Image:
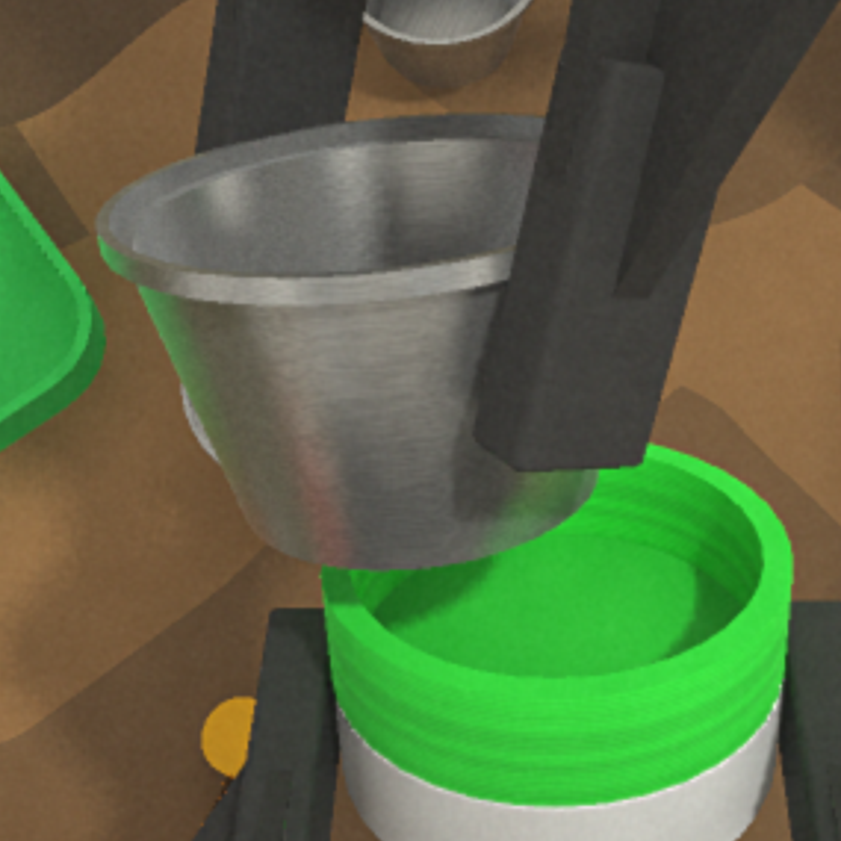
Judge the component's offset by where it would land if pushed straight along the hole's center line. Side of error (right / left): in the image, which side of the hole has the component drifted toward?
Left
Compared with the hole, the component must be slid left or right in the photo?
Right
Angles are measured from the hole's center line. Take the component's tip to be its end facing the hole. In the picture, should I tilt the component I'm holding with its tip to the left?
Yes
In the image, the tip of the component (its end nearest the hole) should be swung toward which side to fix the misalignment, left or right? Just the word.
left
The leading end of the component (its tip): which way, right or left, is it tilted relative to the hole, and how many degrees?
Right, 3°
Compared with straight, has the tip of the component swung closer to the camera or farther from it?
closer
